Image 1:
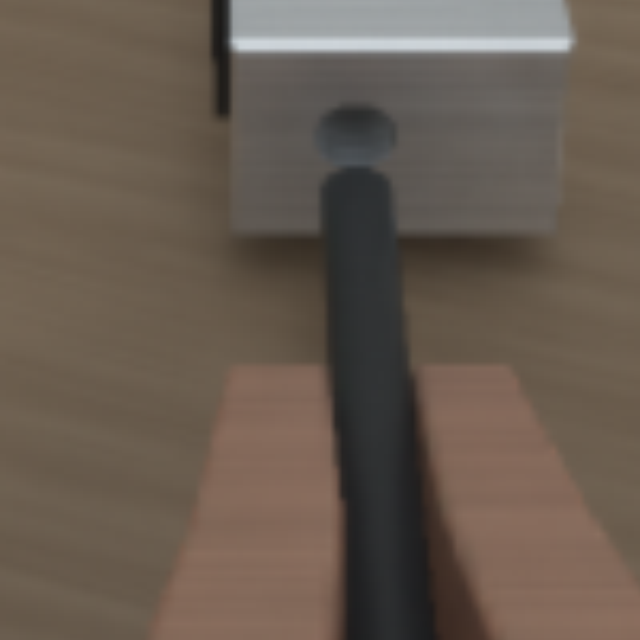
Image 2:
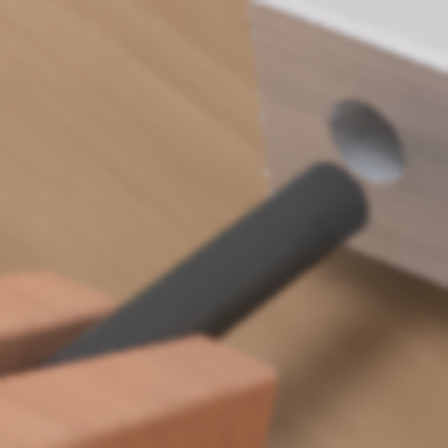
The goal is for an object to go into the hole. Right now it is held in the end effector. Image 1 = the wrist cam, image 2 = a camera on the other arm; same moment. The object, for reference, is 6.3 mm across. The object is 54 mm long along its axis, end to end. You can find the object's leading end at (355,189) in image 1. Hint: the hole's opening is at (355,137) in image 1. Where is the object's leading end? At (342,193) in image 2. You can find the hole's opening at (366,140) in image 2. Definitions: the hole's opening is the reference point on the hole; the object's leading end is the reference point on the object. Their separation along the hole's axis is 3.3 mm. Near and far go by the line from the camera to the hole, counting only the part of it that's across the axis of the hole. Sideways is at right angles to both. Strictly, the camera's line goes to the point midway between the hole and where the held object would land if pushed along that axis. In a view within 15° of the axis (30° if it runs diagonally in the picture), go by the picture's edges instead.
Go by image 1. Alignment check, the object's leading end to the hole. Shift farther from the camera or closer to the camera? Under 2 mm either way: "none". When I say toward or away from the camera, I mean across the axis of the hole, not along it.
Closer

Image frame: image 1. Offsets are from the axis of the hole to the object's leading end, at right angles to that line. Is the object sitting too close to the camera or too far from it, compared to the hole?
Too far

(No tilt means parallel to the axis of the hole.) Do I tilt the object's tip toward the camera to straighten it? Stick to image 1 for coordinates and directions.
Yes.

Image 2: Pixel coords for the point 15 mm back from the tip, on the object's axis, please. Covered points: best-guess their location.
(215,289)

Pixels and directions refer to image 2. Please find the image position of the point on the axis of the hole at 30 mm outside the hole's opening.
(106,350)

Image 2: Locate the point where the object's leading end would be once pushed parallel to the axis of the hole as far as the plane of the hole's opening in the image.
(368,172)

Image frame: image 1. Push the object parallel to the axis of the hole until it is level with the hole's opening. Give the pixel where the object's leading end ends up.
(354,163)
